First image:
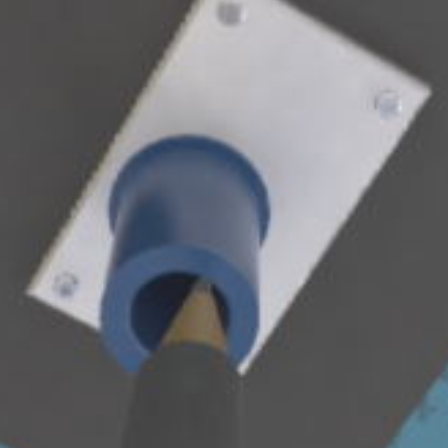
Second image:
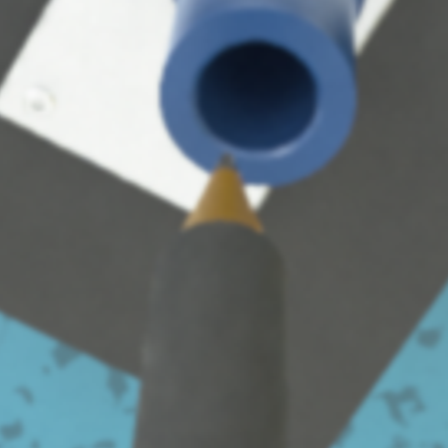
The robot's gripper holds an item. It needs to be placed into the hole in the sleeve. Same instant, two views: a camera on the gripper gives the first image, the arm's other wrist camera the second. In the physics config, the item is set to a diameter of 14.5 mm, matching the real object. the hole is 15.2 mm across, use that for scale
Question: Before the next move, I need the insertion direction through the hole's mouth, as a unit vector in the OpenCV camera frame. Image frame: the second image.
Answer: [-0.02, -0.43, 0.90]
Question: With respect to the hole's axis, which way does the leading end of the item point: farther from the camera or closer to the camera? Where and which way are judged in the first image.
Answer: closer
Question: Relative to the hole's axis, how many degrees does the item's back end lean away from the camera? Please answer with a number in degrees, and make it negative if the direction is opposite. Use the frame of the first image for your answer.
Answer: +2
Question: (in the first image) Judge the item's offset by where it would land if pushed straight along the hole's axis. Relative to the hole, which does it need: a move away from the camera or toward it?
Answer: away
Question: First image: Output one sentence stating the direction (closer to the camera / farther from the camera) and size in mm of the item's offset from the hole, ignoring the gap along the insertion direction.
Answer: The item is 7.5 mm closer to the camera.
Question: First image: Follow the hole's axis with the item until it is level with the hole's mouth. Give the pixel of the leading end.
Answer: (203, 276)
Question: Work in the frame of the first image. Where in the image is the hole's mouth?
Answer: (179, 319)
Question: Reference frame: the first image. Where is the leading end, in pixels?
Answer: (203, 281)
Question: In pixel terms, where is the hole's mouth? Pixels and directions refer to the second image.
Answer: (256, 99)
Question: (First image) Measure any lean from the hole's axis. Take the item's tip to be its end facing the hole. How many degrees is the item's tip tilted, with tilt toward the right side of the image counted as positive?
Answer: 2°
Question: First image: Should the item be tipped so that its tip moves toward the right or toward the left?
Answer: Its tip should move toward the left.
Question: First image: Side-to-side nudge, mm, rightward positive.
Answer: -3.2 mm
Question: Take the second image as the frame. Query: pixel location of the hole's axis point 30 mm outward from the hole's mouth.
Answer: (245, 210)
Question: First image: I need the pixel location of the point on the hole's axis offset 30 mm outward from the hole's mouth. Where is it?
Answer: (170, 416)
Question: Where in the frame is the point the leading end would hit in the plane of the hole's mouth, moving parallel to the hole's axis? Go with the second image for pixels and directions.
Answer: (227, 151)
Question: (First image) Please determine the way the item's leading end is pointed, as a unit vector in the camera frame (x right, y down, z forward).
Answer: [0.01, -0.47, 0.88]
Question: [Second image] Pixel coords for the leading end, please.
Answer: (226, 157)
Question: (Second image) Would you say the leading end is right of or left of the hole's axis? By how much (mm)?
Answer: left, 2.9 mm
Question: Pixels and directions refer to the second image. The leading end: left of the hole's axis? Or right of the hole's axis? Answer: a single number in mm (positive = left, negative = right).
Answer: +2.9
